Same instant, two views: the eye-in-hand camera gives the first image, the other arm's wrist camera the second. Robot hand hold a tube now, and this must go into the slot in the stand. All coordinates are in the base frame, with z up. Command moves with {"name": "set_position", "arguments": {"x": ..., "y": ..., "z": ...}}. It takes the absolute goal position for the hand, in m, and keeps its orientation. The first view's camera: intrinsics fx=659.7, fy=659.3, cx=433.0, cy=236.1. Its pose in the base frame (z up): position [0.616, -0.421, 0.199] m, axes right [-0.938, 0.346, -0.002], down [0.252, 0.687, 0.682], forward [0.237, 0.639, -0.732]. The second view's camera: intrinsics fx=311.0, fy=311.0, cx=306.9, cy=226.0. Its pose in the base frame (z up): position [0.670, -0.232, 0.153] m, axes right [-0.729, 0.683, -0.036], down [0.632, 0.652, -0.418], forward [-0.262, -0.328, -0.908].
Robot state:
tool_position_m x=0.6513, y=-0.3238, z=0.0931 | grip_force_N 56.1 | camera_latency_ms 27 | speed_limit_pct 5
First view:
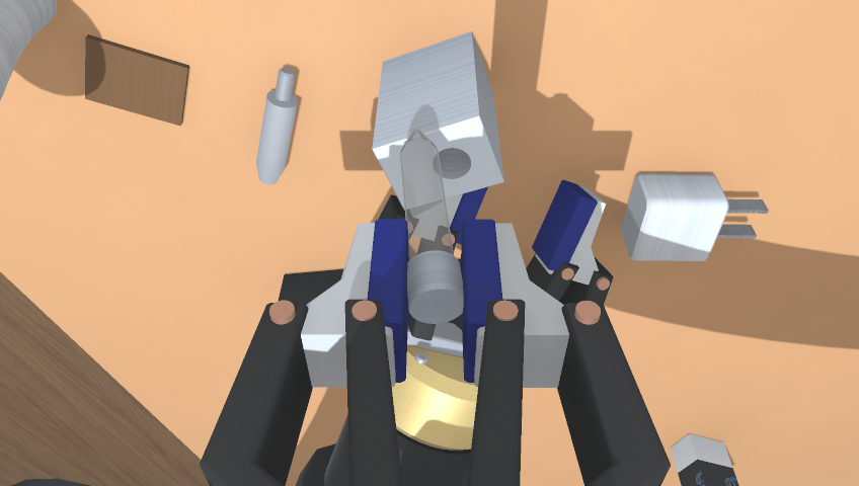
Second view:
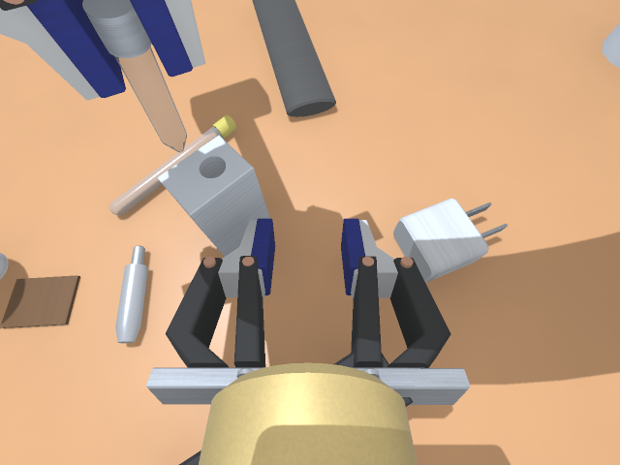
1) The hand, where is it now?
x=0.6513, y=-0.3238, z=0.0931
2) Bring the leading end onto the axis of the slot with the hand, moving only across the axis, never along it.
{"name": "set_position", "arguments": {"x": 0.6464, "y": -0.3094, "z": 0.0931}}
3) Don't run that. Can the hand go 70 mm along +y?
{"name": "set_position", "arguments": {"x": 0.6513, "y": -0.2538, "z": 0.0931}}
